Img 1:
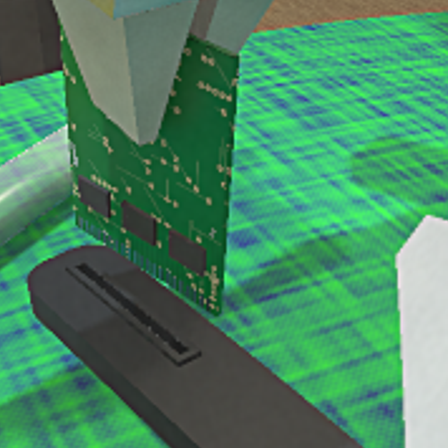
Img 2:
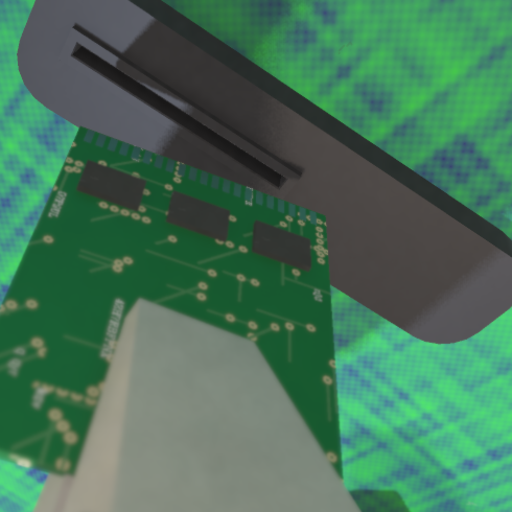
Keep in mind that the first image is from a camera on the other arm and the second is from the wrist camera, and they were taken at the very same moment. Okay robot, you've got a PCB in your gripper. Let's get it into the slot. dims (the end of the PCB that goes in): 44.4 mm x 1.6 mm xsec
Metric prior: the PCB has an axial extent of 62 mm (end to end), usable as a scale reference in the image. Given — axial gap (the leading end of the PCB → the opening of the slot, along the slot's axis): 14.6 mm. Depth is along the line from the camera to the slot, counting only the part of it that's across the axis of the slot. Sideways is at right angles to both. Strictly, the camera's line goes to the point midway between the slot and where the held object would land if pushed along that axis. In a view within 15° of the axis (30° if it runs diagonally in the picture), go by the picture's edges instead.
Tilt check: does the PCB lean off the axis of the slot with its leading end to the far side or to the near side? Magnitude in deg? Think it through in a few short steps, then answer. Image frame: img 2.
If it were straight, the PCB would be seen about 29° from end-on
It's seen about 33° from end-on
Its back end leans 33 - 29 = 4° to the far side, so its leading end points to the near side
Final answer: Near side, 4°
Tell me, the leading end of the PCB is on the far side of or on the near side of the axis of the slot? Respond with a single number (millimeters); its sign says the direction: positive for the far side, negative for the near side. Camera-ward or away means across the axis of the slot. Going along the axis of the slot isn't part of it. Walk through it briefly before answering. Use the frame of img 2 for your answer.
Img 2: leading end at [204, 175], slot at [181, 118]
Img 1: leading end at [145, 267], slot at [128, 304]
Let g be the gap along the axis, d the offset away from img 2's camera, and s the offset to the right in img 2
s ≈ 7.7 mm
In img 2 it looks 6.3 mm out along the axis: 0.44 g + 0.9 d - 0.06 s = 6.3
In img 1 it looks 7.8 mm out along the axis: 0.8 g - 0.38 d - 0.47 s = 7.8
Solving: g = 14.5 mm, d = 0.4 mm
Final answer: 0.4
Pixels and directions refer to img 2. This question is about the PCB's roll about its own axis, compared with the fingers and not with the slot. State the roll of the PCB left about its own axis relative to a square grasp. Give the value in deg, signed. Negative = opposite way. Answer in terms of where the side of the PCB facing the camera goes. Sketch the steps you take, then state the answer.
Across its leading end, its midline runs from [81, 129] to [321, 217]
Square in the fingers, that would run from [88, 111] to [310, 232]
So it's rolled about 10° left
Final answer: 10
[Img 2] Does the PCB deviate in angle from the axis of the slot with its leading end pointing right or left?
Left
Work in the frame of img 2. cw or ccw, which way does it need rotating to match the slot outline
cw
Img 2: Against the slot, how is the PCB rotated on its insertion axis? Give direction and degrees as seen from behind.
Anticlockwise 10°
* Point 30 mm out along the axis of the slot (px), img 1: [118, 196]
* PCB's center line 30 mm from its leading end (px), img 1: [143, 157]
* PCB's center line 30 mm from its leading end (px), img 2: [185, 294]
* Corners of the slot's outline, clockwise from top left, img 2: [77, 43], [286, 179], [278, 188], [72, 55]
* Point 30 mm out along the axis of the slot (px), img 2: [141, 198]
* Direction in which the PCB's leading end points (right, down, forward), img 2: [0.12, -0.69, 0.71]
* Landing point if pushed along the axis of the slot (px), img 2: [218, 138]
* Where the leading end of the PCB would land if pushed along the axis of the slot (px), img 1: [148, 318]
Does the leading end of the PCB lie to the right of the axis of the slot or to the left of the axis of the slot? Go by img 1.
Right
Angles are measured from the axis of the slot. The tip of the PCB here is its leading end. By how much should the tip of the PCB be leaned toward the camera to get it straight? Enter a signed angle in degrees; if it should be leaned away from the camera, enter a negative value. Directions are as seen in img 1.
7°
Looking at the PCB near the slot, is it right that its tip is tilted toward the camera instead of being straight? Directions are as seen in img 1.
No
